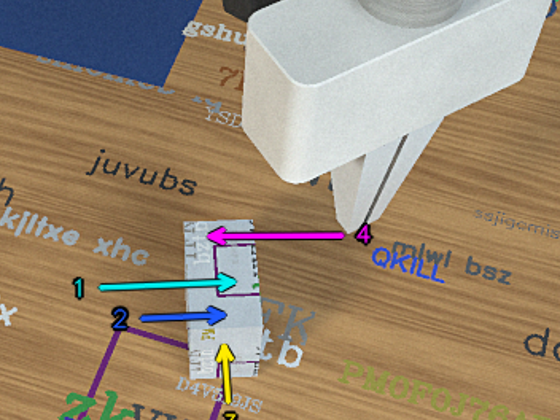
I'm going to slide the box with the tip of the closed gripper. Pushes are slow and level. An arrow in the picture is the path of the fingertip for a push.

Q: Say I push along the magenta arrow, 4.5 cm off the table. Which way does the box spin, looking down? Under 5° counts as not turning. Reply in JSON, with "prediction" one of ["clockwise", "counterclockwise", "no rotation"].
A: {"prediction": "counterclockwise"}
